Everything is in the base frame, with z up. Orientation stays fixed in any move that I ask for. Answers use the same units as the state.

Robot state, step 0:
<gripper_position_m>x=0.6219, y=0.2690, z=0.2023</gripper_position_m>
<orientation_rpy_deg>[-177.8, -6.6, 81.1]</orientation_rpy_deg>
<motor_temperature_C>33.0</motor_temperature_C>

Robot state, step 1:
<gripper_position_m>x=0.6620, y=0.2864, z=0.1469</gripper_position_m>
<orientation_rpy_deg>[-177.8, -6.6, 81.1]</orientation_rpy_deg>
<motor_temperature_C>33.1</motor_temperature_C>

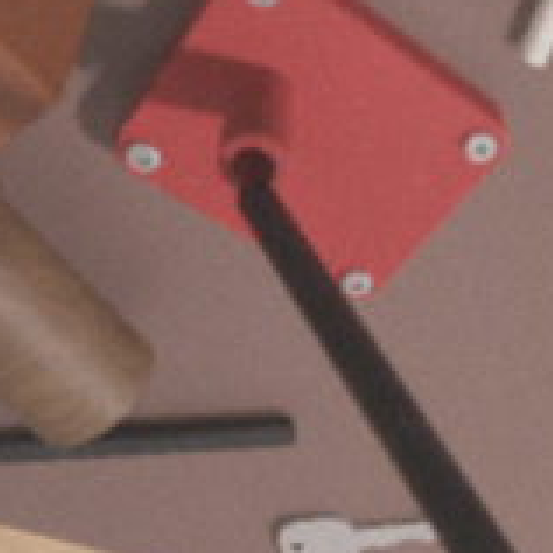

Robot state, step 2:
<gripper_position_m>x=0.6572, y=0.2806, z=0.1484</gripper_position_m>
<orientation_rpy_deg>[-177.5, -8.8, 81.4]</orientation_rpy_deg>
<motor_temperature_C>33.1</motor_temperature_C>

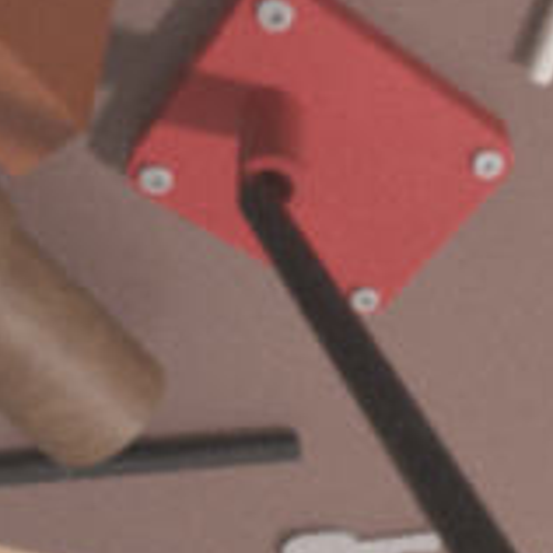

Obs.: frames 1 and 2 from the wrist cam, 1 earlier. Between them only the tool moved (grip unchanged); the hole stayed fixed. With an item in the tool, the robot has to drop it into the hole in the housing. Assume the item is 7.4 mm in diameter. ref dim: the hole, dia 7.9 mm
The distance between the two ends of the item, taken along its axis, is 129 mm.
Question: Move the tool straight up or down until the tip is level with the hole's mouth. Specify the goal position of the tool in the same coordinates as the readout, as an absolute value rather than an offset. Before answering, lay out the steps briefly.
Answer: Now at x=0.6572, y=0.2806, z=0.1484
Move by x=0.0000, y=0.0000, z=-0.0031
x: 0.6572 + 0.0000 = 0.6572
y: 0.2806 + 0.0000 = 0.2806
z: 0.1484 - 0.0031 = 0.1453
Final answer: x=0.6572, y=0.2806, z=0.1453

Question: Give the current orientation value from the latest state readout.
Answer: [-177.5, -8.8, 81.4]

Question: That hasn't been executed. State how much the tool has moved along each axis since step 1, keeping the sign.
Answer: x=-0.0048, y=-0.0058, z=0.0015

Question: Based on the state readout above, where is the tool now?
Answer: x=0.6572, y=0.2806, z=0.1484
